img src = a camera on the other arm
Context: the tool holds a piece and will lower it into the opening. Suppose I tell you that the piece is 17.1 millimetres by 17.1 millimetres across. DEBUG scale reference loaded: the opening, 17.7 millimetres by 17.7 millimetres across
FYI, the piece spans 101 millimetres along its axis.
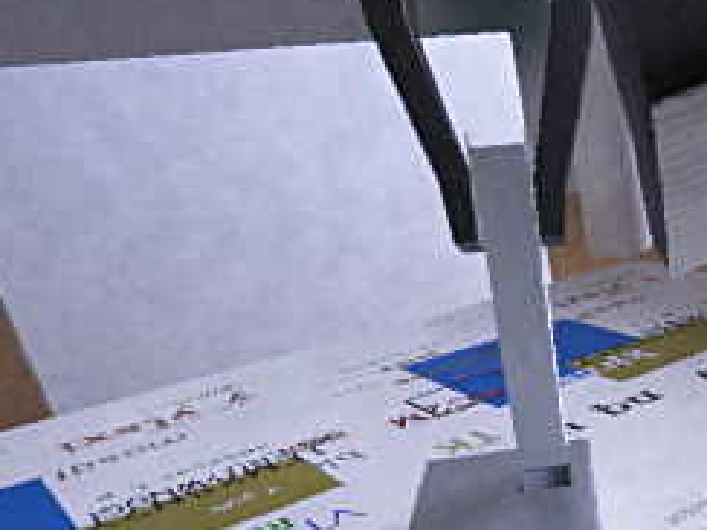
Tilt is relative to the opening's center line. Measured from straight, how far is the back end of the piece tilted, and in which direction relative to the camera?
3°, away from the camera
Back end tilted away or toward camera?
away
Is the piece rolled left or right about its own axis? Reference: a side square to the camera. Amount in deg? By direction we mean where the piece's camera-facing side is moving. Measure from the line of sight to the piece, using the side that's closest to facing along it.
Hard to tell from this view: somewhere between 24° left and 4° right. I'd look again from closer, or from another side.
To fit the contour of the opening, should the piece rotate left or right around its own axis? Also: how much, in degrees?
Unclear from this view: probably between 5° left and 23° right. A closer look or another angle would help.
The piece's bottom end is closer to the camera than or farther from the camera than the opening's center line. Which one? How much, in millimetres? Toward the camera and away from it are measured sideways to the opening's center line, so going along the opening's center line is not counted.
Unclear from this view: probably between 2 mm farther and 13 mm farther. I'd look again from closer, or from another side.
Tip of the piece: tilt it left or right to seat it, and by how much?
Right by 2°
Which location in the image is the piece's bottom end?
(542, 440)
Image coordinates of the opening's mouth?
(545, 478)
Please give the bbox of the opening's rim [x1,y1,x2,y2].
[519, 464, 570, 492]
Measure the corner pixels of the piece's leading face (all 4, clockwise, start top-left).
(519, 435), (565, 430), (565, 446), (516, 451)
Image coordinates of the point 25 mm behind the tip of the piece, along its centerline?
(532, 374)
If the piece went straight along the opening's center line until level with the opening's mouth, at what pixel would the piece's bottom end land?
(547, 469)
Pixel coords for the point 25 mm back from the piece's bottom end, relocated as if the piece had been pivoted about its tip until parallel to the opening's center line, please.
(529, 375)
